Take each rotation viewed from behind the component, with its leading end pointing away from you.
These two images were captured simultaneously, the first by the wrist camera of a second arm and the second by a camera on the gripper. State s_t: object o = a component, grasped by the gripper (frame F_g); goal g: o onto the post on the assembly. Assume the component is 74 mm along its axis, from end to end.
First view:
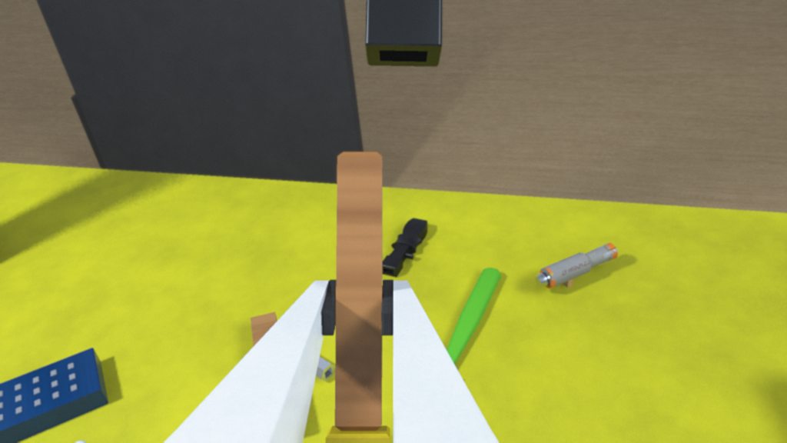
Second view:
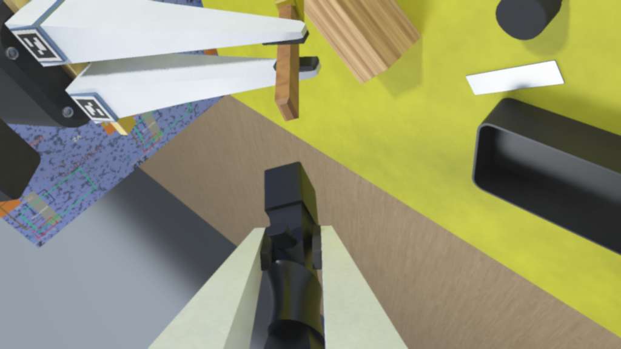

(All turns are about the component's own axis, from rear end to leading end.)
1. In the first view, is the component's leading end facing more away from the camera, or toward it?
Toward

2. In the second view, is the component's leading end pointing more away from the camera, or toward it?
Away

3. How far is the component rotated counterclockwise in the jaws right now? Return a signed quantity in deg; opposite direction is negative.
16
